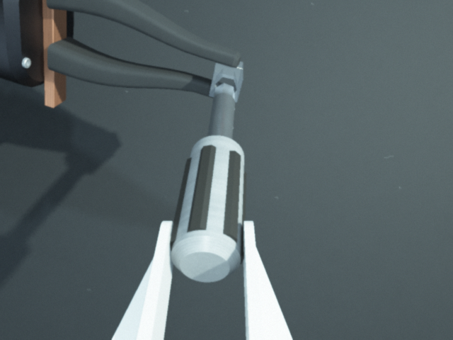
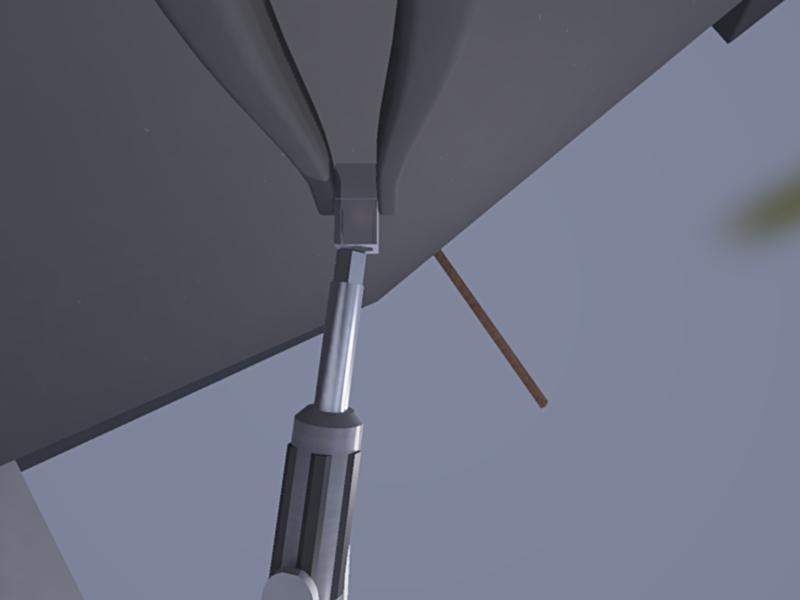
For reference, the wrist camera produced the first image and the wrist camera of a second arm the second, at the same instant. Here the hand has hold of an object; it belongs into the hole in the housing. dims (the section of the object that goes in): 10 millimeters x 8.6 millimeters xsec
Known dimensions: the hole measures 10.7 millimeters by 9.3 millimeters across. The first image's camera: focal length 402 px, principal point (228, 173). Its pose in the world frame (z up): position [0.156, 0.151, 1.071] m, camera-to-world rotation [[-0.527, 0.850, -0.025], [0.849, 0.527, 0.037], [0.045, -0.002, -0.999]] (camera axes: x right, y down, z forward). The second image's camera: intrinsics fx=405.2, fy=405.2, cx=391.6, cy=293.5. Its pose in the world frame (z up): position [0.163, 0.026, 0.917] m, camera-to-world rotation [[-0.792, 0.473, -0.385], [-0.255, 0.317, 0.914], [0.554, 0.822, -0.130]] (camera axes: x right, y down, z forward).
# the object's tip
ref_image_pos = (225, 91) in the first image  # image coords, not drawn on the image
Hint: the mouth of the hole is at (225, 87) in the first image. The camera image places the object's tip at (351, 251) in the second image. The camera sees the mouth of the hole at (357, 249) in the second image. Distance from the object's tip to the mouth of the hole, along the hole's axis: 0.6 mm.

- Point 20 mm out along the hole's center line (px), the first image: (224, 105)
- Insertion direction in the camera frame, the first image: [0.03, -0.55, 0.83]
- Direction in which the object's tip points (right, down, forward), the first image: [0.05, -0.65, 0.76]
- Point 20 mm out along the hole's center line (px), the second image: (357, 315)
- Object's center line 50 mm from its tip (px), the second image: (329, 420)
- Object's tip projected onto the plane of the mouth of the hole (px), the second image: (351, 249)
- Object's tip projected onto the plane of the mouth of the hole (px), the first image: (225, 91)
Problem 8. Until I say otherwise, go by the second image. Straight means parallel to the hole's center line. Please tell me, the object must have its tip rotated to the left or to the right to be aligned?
To the left.
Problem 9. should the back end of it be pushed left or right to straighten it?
right
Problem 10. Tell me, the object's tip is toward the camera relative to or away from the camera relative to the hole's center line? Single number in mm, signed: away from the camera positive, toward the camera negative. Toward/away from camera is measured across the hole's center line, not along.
0.3
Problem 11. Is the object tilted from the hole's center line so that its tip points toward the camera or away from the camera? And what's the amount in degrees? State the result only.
Toward, 1 deg
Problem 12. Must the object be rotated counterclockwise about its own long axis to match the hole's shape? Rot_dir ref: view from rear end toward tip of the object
Yes
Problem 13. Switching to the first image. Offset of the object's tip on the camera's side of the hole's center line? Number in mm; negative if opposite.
-1.8
